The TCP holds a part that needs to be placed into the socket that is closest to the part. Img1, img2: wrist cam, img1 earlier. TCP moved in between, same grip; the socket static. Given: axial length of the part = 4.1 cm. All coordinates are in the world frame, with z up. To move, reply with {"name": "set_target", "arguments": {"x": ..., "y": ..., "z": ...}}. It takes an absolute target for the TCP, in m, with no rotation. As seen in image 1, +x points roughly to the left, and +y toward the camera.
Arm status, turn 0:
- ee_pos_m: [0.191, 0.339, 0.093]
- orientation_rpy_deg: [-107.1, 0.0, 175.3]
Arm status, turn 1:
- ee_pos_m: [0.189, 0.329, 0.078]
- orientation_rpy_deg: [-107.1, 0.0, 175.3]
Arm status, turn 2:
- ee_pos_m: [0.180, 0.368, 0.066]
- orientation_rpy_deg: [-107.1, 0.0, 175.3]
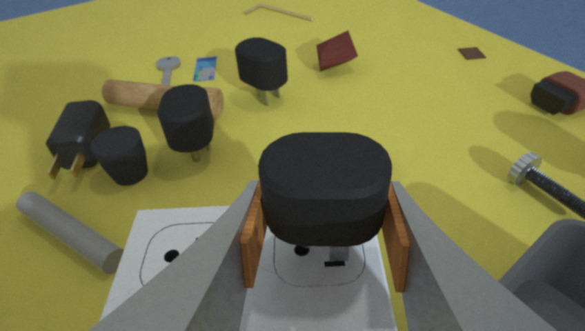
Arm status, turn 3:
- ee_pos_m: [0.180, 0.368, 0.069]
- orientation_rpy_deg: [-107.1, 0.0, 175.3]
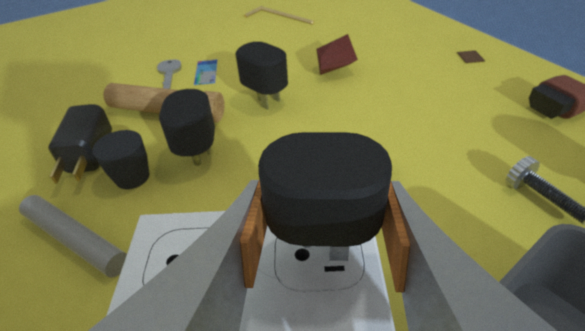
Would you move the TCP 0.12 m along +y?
{"name": "set_target", "arguments": {"x": 0.180, "y": 0.488, "z": 0.069}}

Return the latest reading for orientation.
[-107.1, 0.0, 175.3]

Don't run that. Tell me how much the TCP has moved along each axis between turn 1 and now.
[-0.009, 0.039, -0.009]
